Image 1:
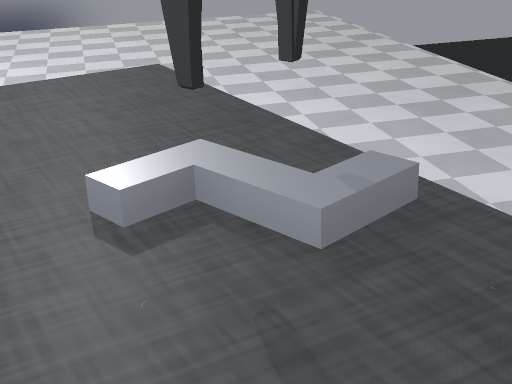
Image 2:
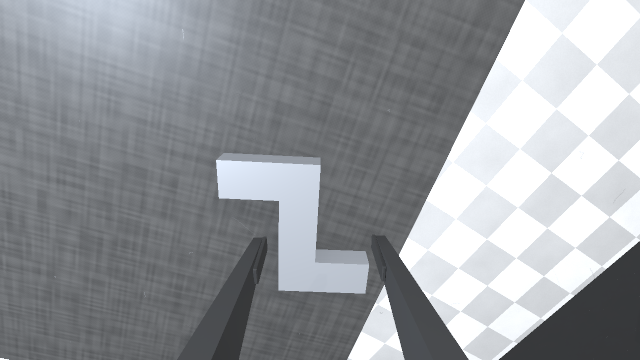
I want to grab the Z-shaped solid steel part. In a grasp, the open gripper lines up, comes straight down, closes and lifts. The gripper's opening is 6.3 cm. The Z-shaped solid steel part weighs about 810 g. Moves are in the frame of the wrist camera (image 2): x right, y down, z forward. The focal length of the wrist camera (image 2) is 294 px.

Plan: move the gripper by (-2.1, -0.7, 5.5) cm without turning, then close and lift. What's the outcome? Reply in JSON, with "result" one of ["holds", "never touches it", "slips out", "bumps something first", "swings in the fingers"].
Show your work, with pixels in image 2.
Open fingertips: (252, 218) and (332, 217)
Their height above the table: 0.5 cm
Way in: clear.
The fingers overlap it by 1.3 cm from their tips.
Width at the pads: 2.8 cm
Once gripped, the pads press on it head-on.
Weight: about 810 g
Center of mass: (298, 227), 0.5 cm horizontally from the middle of where it's gripped
The pads can hold that.
Answer: {"result": "holds"}
